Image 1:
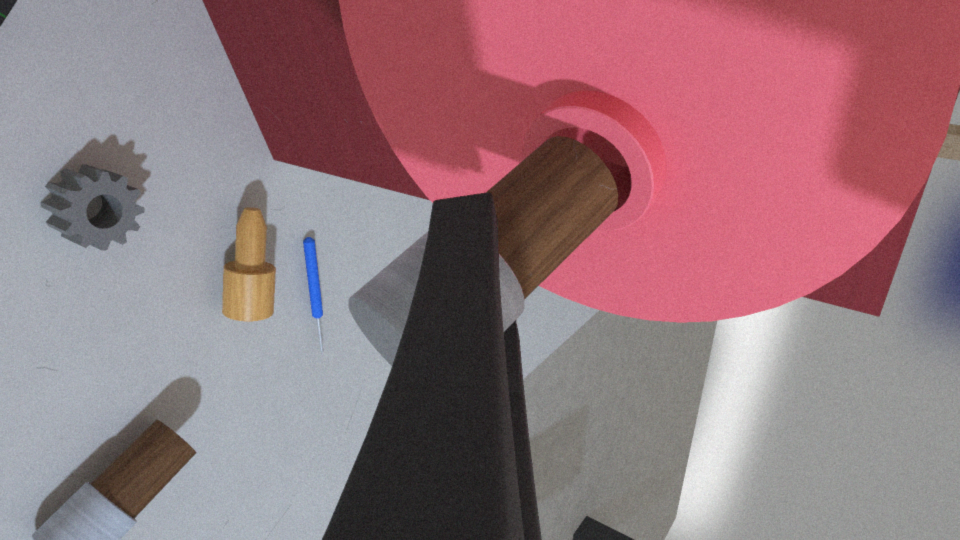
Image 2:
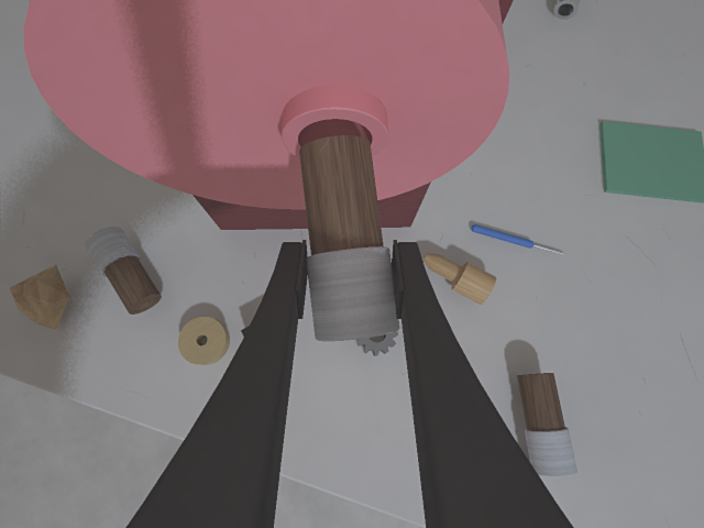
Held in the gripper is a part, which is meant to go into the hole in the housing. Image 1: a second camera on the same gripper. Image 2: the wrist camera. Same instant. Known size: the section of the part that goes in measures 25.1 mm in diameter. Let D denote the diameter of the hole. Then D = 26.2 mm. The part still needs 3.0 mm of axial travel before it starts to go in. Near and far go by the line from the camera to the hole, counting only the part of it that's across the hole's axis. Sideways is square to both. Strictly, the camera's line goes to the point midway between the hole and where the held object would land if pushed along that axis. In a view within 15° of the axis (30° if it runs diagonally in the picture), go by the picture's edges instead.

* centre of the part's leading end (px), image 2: (334, 148)
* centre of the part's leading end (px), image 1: (577, 178)
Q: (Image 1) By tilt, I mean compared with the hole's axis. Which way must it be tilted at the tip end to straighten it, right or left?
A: left
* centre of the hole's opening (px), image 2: (335, 140)
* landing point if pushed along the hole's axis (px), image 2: (334, 141)
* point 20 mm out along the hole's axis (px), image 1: (546, 217)
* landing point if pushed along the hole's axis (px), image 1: (582, 172)
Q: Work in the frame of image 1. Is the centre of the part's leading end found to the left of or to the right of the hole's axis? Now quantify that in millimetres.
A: 0.4 mm left
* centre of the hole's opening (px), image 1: (583, 173)
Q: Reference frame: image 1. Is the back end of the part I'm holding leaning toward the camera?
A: No.
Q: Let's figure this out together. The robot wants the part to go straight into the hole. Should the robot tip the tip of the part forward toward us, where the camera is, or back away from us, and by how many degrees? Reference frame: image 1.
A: Back away from us, 12 degrees.
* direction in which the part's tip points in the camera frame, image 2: [-0.12, -0.99, 0.08]
